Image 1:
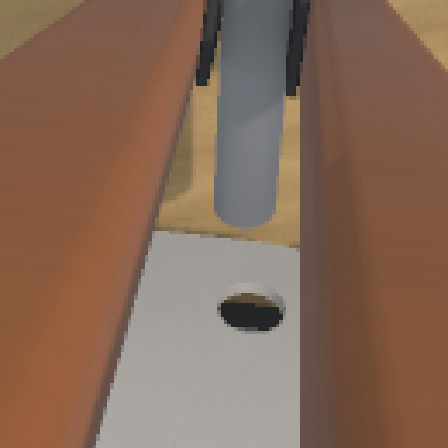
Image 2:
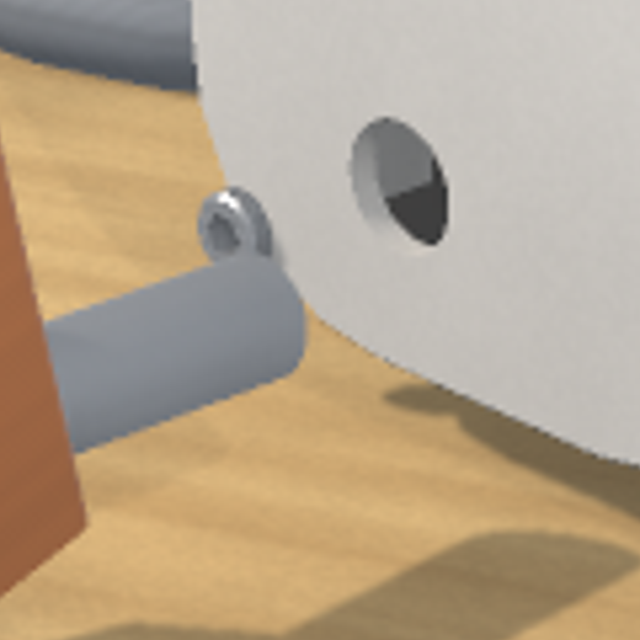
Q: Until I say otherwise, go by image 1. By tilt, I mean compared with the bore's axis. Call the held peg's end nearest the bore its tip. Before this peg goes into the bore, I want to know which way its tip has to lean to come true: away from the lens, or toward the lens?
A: Toward the lens
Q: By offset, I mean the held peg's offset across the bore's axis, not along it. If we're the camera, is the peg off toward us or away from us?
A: away from us
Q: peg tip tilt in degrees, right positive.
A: 2
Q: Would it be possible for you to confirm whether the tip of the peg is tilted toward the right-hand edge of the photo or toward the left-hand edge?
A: It is tilted toward the right-hand edge.
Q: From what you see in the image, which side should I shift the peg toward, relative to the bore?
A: The right
